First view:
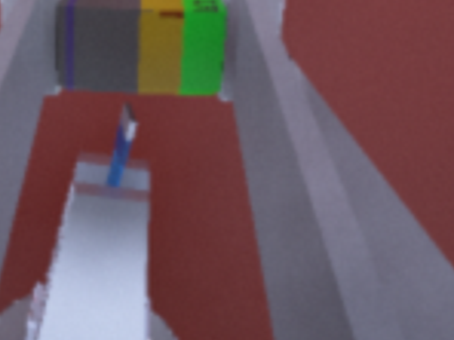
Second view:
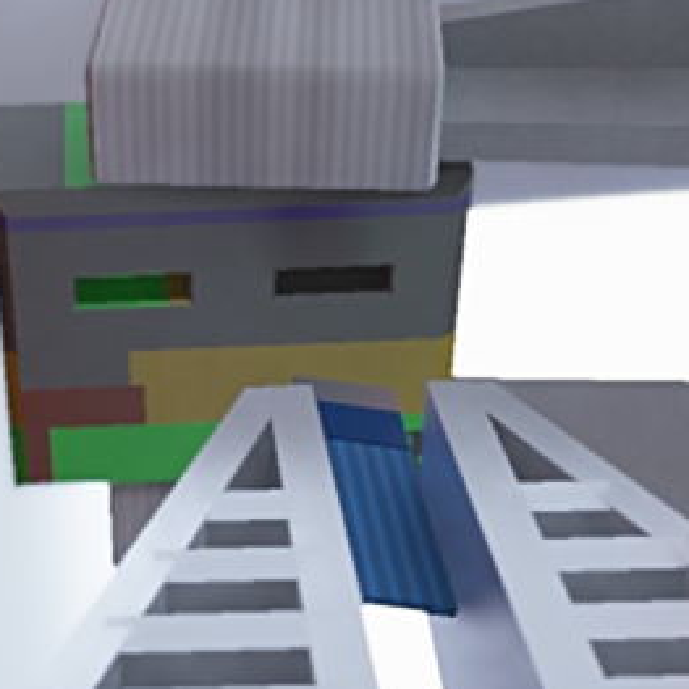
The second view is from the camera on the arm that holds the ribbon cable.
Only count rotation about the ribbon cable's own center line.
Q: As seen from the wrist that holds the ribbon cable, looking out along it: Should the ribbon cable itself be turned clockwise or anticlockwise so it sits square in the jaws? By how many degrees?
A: 11 deg anticlockwise
